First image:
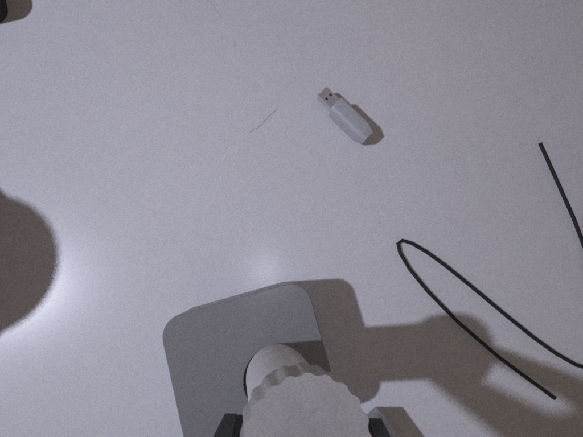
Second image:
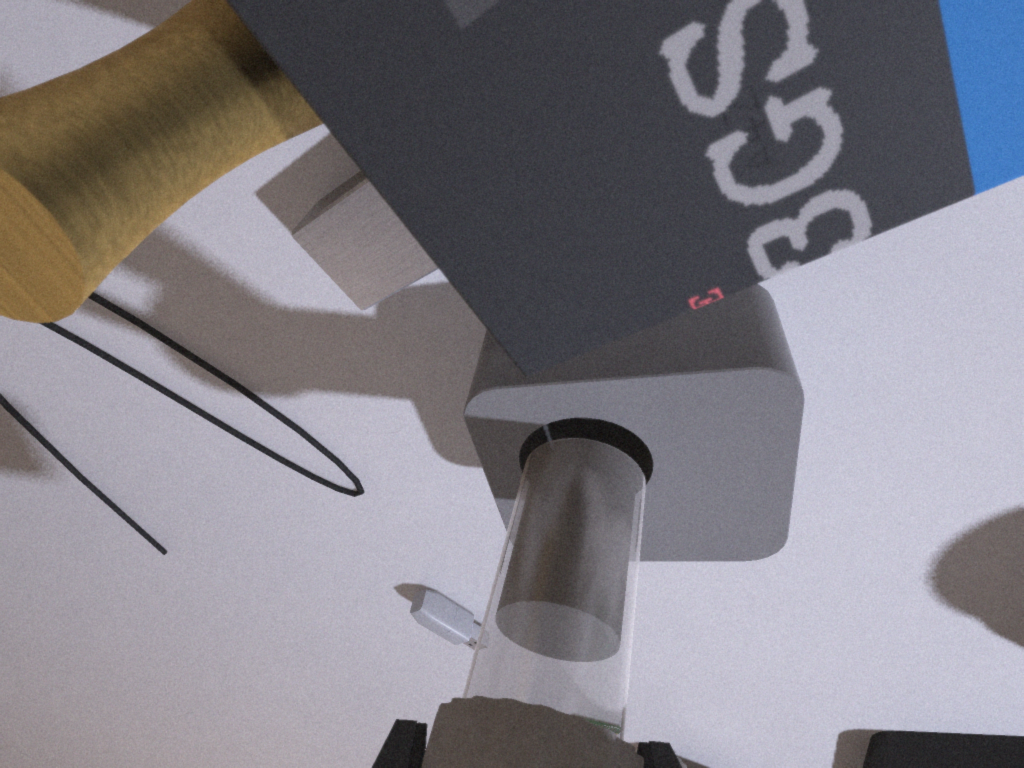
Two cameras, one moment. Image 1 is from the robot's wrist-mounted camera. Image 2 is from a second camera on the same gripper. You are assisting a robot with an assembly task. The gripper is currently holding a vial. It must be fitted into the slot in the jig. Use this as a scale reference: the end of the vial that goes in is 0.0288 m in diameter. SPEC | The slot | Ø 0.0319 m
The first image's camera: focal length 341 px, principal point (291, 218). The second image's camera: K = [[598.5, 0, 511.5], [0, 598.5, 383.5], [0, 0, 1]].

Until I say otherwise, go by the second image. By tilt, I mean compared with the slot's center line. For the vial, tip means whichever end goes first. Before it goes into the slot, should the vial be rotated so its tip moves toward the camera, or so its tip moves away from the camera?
It should be rotated so its tip moves away from the camera.
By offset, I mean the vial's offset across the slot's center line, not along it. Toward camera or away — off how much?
2.2 mm away from the camera.
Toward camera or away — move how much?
2.2 mm toward the camera.
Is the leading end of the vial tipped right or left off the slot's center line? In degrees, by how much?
5 degrees right
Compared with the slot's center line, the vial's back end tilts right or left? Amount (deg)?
5 degrees left
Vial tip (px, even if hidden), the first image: (276, 376)
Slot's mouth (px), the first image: (277, 380)
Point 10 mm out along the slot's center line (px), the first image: (277, 387)
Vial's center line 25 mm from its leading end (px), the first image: (284, 392)
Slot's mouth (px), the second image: (585, 464)
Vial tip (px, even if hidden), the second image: (584, 475)
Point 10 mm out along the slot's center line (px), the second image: (582, 498)
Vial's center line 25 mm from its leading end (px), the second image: (567, 569)
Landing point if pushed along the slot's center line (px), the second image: (584, 471)
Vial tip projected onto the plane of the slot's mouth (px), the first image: (276, 375)
